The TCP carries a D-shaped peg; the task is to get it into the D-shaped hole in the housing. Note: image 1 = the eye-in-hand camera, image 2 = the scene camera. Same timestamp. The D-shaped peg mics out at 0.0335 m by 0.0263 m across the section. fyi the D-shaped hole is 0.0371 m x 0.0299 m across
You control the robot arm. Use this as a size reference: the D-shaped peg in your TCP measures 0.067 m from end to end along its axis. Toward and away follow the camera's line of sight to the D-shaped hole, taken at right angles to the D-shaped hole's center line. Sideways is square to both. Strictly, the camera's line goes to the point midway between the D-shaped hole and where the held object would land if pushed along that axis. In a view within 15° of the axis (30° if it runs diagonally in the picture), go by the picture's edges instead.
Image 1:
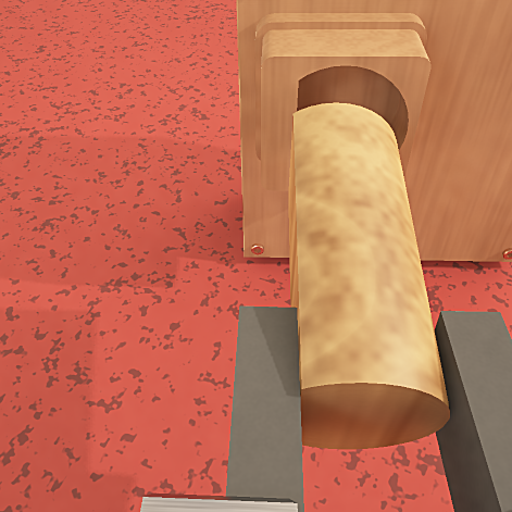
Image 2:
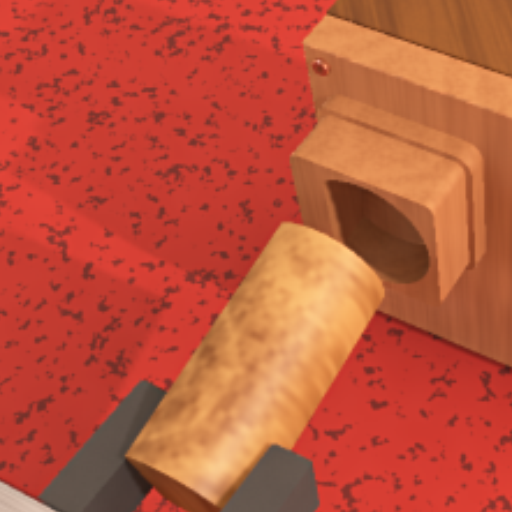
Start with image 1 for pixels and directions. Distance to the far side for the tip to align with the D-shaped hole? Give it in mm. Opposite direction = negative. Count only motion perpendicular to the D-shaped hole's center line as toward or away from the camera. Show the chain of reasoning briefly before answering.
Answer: Image 1: tip at (328, 157), D-shaped hole at (337, 130)
Image 2: tip at (326, 264), D-shaped hole at (367, 233)
Let g be the gap along the axis, d the offset away from image 1's camera, and s the offset to the right in image 1
s ≈ -3.2 mm
In image 1 it looks 6.1 mm out along the axis: 0.55 g + 0.84 d + 0.02 s = 6.1
In image 2 it looks 12.3 mm out along the axis: 0.86 g + 0.4 d - 0.31 s = 12.3
Solving: g = 14.0 mm, d = -1.8 mm
Answer: 1.8
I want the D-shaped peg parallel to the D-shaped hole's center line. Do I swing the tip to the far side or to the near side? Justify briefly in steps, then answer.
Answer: Tip at (328, 157)
50 mm back along its center line: (343, 334)
If it were straight, that would be at (345, 314)
The difference has a component of 21.9 px to the far side
At about 3.17 px/mm, that's 21.9 / 3.17 = 6.9 mm
Its rear end leans asin(6.9 / 50) = 8° that way, so its tip points to the near side
Answer: Far side
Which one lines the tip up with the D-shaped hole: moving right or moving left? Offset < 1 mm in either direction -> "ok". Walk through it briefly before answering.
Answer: Tip at (328, 157), D-shaped hole at (337, 130)
Gap along the axis ≈ 13.9 mm
Pushed straight in, it lands at (325, 127)
Its miss has a component of 12.0 px left
Scale that way ≈ 3.77 px/mm
Offset = 12.0 / 3.77 = 3.2 mm
Answer: Right
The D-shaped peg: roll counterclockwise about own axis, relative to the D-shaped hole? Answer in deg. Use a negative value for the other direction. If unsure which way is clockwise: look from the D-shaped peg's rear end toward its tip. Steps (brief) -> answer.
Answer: Across its tip, its midline runs from (276, 157) to (381, 157)
Matched to the D-shaped hole, that would run from (276, 157) to (381, 157)
So it's rolled about 0°
Answer: 0
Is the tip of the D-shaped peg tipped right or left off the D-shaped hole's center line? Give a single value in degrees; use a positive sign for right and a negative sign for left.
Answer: 1
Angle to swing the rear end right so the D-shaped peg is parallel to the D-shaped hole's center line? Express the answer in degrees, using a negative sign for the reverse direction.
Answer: 1
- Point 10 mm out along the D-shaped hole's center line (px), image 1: (340, 152)
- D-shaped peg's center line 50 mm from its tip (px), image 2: (218, 431)
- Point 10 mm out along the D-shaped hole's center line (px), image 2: (346, 260)
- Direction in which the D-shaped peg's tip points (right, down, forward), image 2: [0.45, -0.79, 0.41]
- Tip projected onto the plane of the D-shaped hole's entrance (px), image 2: (355, 226)
